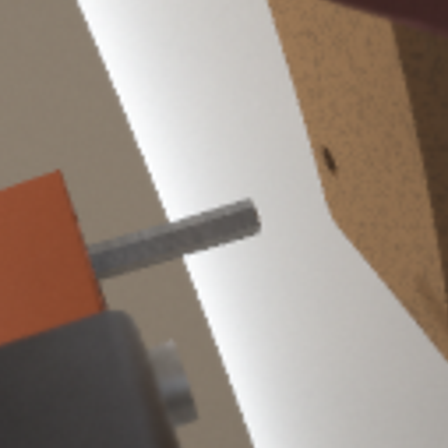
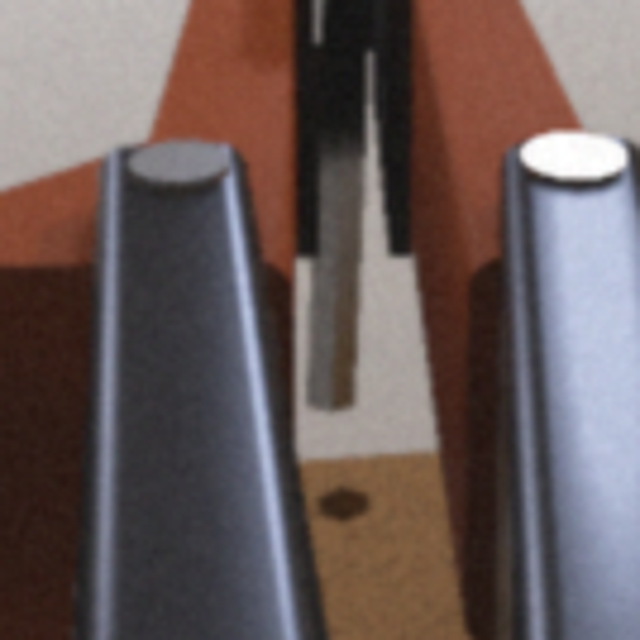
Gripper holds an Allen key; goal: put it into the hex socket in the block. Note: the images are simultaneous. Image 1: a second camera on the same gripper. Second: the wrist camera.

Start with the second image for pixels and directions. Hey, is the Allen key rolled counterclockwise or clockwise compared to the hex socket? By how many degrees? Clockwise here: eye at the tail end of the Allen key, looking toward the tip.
Unclear from this view: probably between 22 degrees clockwise and 14 degrees counterclockwise. I'd look again from closer, or from another side.
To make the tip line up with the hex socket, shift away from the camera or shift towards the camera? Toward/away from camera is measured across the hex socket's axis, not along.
away
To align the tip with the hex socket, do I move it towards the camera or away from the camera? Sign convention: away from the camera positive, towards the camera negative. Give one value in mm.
3.9
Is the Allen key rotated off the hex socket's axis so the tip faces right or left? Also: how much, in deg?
left, 6 degrees
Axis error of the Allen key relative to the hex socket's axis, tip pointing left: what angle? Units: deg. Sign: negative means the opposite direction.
6
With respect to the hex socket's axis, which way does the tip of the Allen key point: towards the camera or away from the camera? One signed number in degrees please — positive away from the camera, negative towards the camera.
-2
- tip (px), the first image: [255, 215]
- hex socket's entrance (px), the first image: [329, 161]
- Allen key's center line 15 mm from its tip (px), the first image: [135, 251]
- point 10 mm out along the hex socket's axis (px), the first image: [257, 193]
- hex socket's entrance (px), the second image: [343, 504]
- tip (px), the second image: [330, 401]
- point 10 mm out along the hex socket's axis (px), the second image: [335, 395]
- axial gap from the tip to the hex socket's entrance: 11.7 mm
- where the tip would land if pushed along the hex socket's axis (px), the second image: [340, 532]
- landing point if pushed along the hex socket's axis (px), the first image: [342, 176]
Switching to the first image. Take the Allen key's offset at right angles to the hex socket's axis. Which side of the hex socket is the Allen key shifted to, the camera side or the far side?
The camera side, 3.1 mm.
